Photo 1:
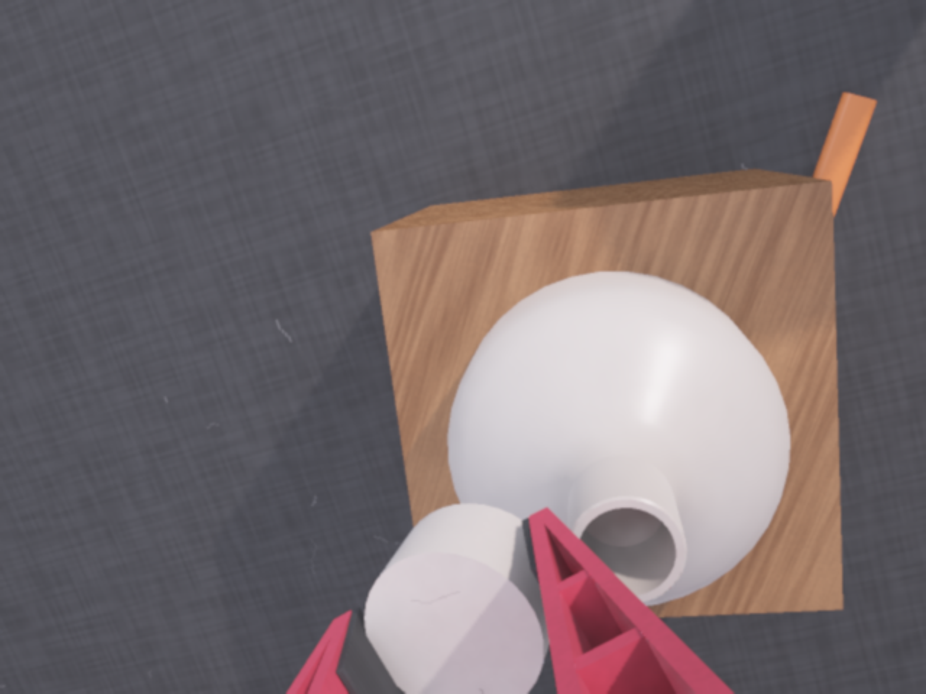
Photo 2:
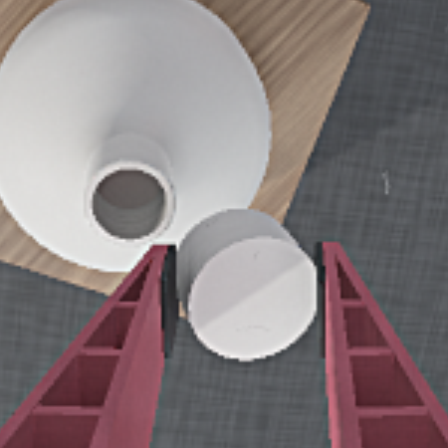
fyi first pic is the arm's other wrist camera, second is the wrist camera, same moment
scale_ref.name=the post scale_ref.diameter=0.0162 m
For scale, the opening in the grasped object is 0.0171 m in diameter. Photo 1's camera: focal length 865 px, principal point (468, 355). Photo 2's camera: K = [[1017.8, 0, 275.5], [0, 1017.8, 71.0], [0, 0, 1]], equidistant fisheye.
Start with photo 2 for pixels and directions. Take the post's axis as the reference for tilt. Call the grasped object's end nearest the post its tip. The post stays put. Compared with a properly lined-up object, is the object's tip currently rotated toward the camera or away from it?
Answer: The tip is rotated 3° toward the camera.
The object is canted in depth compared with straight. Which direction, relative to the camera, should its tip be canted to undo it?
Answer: Away from the camera
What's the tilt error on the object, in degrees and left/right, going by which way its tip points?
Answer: 9° left
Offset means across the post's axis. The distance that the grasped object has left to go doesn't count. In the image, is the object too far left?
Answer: No
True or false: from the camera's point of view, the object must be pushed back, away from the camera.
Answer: False
